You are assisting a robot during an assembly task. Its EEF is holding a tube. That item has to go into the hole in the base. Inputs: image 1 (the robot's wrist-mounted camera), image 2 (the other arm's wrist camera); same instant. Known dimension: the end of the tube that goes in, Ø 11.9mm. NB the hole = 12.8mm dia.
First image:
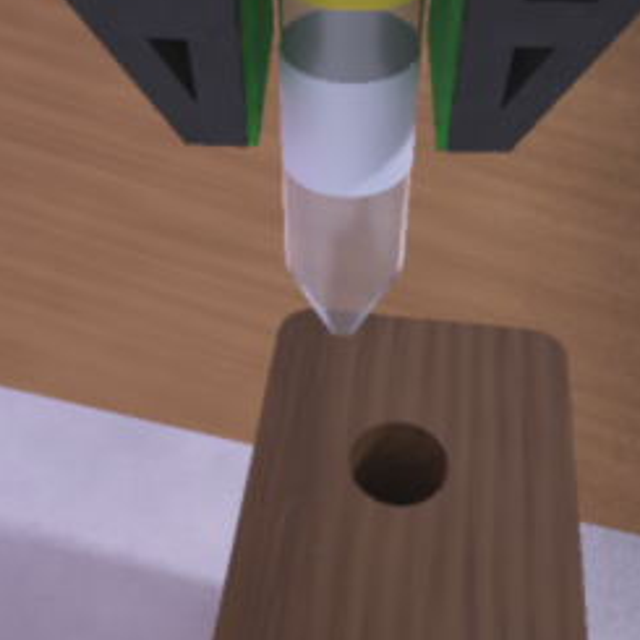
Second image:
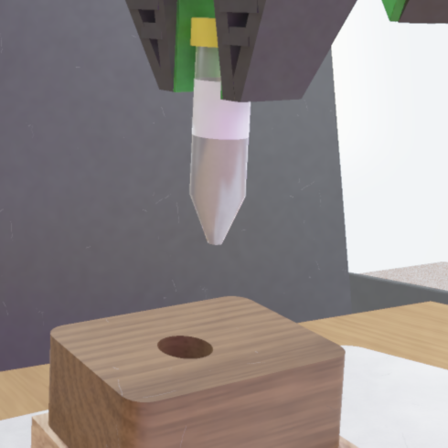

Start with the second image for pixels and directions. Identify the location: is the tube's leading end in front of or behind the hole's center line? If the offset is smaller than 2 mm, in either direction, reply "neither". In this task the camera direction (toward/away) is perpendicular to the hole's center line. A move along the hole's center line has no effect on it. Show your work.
The second image: tip at [214, 242], hole at [185, 346]
The first image: tip at [342, 326], hole at [398, 462]
Let g be the gap along the axis, d the offset away from the second image's camera, and s the offset to the right in the second image
s ≈ 5.5 mm
In the second image it looks 22.2 mm out along the axis: 0.92 g + 0.39 d - 0.01 s = 22.2
In the first image it looks -7.6 mm across the axis (right is positive): 0.81 d - 0.59 s = -7.6
Solving: g = 26.5 mm, d = -5.4 mm
=> In front
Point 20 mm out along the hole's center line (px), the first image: [408, 363]
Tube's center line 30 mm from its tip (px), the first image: [348, 98]
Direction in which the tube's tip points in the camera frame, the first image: [-0.01, 0.72, 0.69]
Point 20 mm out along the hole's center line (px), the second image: [188, 262]
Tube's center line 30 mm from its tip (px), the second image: [221, 106]
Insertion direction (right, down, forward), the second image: [-0.03, 0.99, 0.11]
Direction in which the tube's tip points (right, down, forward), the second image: [-0.03, 0.99, 0.11]
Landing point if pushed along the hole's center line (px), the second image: [209, 359]
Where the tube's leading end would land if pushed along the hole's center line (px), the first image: [338, 463]
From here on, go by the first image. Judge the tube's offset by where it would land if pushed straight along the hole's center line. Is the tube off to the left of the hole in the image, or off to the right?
It's off to the left.
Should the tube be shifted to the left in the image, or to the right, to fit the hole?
It should be shifted to the right.
